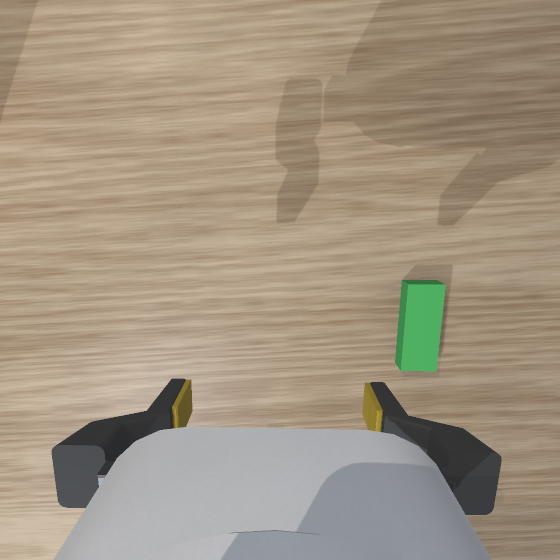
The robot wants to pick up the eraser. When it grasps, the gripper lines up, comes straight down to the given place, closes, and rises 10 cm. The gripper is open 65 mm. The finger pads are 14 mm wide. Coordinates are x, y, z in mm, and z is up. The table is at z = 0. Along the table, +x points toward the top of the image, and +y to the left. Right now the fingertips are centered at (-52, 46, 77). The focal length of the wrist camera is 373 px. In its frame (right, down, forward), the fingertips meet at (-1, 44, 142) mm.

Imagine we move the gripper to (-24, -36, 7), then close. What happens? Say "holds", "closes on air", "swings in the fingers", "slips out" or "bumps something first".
holds

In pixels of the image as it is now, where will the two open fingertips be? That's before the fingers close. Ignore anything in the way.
(368, 282) and (487, 284)

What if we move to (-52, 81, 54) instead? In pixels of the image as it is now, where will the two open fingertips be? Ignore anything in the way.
(124, 367) and (271, 370)

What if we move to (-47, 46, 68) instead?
(196, 372) and (359, 375)
